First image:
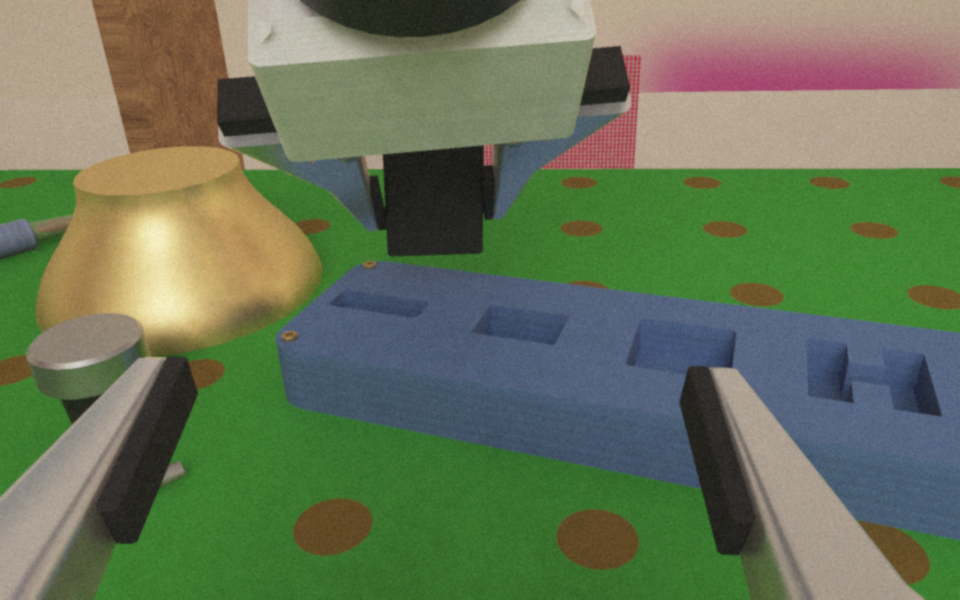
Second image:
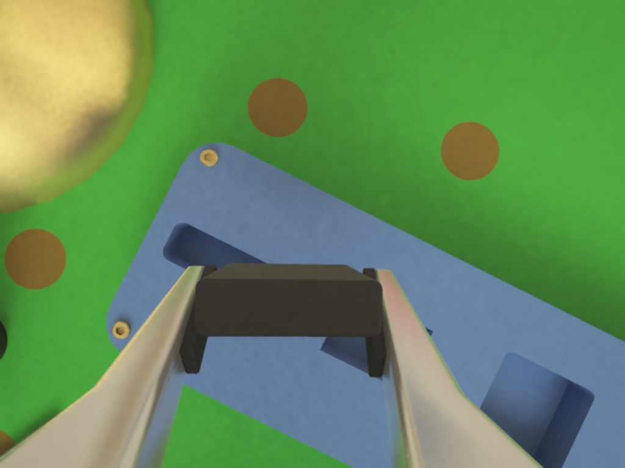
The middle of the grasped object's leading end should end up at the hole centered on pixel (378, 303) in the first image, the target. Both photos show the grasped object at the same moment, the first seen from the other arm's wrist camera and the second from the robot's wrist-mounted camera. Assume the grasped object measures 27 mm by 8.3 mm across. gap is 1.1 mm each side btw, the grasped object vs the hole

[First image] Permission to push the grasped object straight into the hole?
Not yet. Swing the grasped object's tail end 2.4° left, pivoting on its leading end. Twist it 25.5° clockwise, as seen from its tail end. Move the grasped object 17.6 mm left and 3.4 mm away from the camera. Then push it straight in.
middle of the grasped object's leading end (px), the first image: (434, 249)
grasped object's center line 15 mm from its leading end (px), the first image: (434, 200)
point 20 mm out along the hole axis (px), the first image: (372, 241)
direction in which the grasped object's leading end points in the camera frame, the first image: [-0.01, 0.88, 0.47]
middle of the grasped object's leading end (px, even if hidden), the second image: (288, 282)
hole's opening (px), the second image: (220, 263)
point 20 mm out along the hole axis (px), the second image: (202, 268)
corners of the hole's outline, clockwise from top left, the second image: (178, 219), (281, 270), (262, 307), (159, 256)
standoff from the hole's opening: 17.4 mm
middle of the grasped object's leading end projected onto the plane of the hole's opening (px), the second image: (290, 276)
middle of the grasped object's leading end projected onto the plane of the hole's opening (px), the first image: (438, 303)
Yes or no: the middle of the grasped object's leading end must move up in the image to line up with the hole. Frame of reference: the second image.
yes
